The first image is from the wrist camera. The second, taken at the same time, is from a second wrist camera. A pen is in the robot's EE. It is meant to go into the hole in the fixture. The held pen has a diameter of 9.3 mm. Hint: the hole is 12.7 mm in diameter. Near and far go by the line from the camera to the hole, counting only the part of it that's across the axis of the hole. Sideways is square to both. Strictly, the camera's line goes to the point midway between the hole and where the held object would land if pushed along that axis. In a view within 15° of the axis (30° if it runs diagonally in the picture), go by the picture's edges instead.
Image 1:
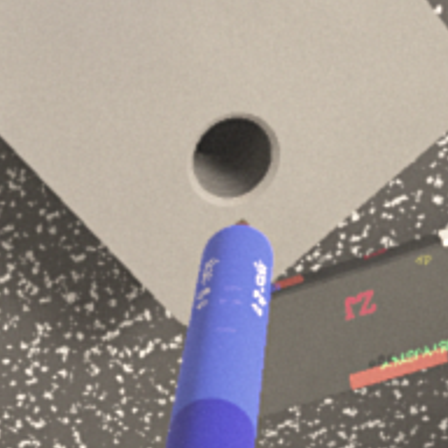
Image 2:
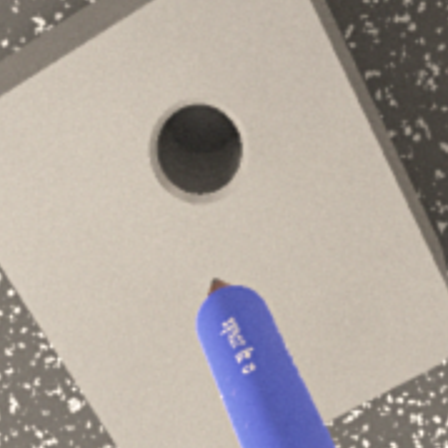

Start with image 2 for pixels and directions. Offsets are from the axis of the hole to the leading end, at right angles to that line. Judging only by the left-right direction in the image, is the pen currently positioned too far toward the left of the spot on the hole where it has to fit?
No

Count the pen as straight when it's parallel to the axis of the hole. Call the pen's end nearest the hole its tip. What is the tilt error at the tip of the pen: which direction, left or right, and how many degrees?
Left, 11.0°

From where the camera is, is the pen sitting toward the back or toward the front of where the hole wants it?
back

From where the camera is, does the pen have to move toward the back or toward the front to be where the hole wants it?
front

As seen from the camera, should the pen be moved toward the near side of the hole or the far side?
near
